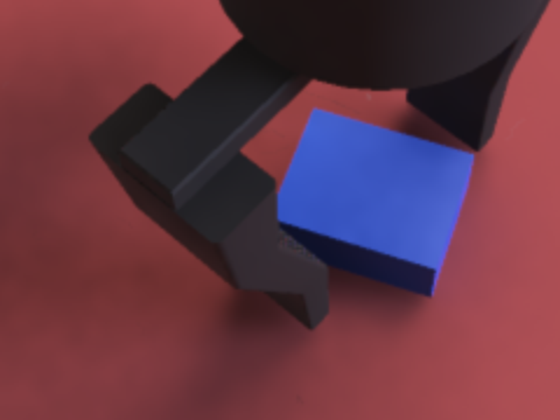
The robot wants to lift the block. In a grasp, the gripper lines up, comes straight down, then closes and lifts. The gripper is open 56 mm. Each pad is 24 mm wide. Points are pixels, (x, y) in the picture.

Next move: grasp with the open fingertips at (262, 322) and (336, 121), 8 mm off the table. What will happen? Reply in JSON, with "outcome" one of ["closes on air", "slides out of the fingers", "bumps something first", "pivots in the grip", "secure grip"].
{"outcome": "secure grip"}
